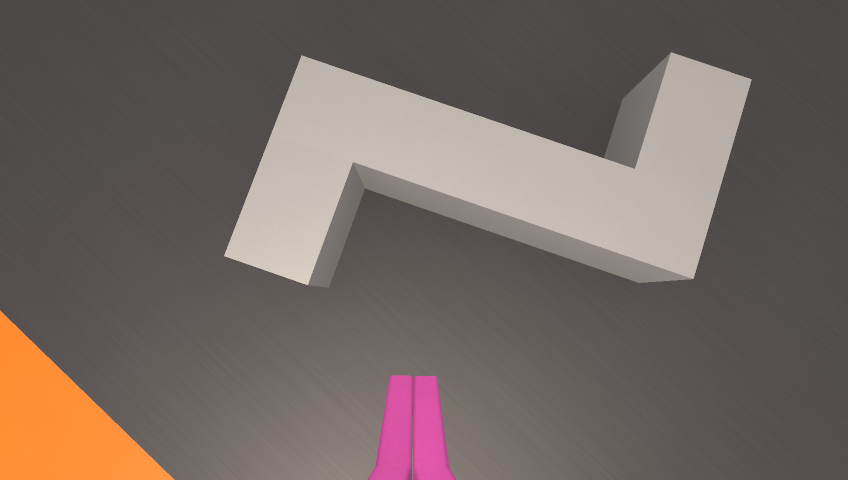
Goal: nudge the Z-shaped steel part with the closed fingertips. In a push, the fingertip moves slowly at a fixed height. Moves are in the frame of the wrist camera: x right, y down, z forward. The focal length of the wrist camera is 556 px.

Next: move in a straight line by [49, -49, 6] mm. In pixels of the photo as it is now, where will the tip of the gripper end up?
[609, 195]

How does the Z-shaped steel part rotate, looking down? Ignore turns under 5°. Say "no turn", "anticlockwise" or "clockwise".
anticlockwise
